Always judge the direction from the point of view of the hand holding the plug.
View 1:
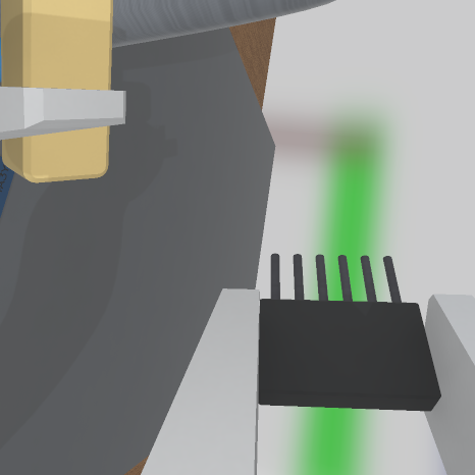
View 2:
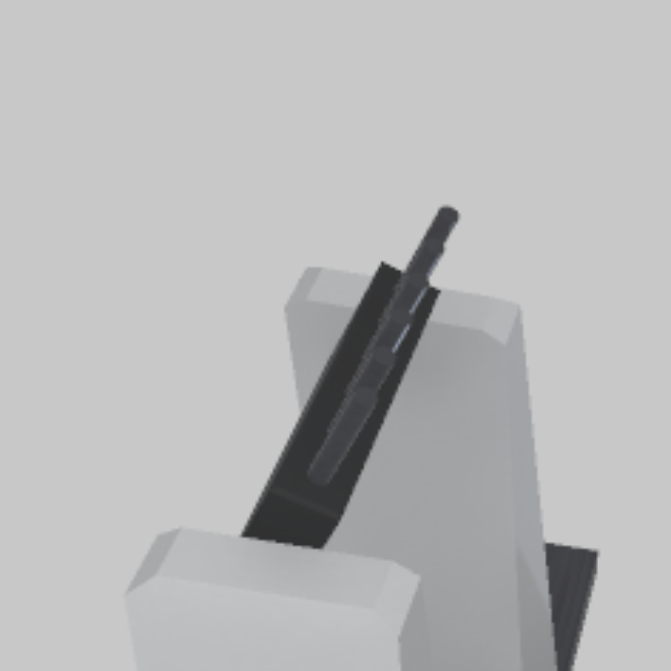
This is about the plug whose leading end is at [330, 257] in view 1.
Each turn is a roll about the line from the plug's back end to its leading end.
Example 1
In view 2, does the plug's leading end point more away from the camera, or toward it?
Toward
